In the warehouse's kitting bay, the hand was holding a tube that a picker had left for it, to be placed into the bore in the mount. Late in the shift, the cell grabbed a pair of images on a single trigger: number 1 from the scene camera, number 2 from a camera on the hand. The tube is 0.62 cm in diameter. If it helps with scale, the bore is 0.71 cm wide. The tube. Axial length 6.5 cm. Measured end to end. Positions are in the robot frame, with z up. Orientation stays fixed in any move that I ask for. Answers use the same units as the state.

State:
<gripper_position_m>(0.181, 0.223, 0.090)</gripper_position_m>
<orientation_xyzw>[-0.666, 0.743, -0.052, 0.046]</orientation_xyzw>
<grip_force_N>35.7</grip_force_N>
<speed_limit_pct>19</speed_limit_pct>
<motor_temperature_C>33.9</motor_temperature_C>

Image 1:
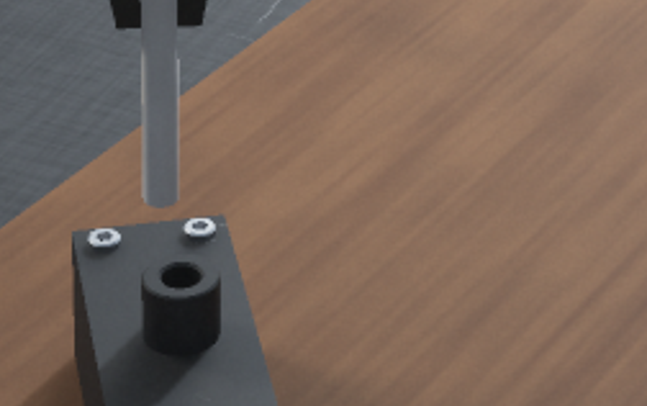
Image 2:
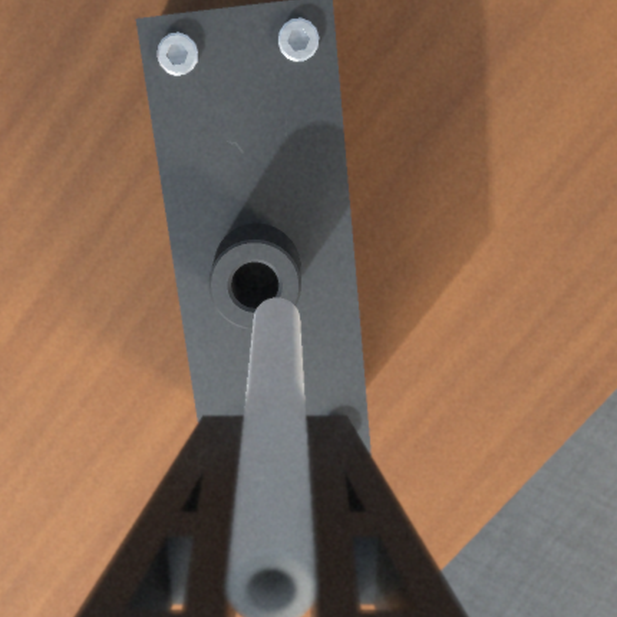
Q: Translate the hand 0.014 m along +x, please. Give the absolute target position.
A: (0.195, 0.223, 0.090)
